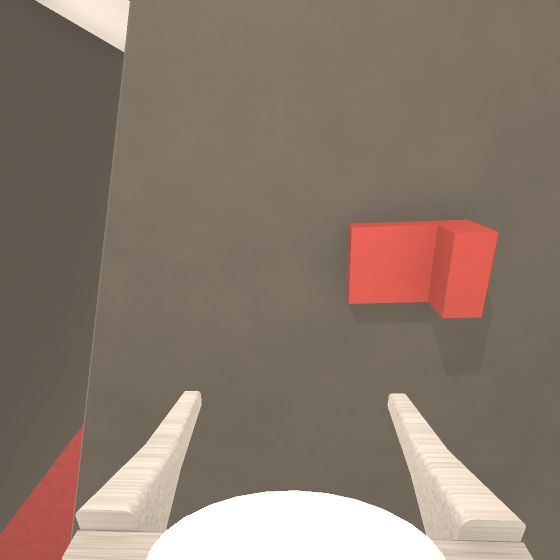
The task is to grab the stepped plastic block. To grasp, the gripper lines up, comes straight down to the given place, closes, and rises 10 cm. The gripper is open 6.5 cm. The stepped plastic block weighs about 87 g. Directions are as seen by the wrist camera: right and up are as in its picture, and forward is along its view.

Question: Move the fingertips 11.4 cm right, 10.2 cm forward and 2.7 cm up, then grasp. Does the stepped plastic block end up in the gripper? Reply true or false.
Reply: true

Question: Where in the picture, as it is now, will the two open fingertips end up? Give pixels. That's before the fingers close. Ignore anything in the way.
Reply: (410, 301) and (511, 301)

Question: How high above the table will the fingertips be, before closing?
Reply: 3.5 cm

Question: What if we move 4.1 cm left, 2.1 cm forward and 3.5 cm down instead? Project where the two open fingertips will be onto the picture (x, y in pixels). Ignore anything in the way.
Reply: (114, 462) and (270, 466)

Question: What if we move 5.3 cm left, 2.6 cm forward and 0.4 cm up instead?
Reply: (91, 367) and (242, 369)

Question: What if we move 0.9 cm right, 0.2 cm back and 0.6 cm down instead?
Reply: (224, 418) and (416, 421)

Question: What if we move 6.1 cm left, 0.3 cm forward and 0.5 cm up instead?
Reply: (34, 380) and (212, 382)
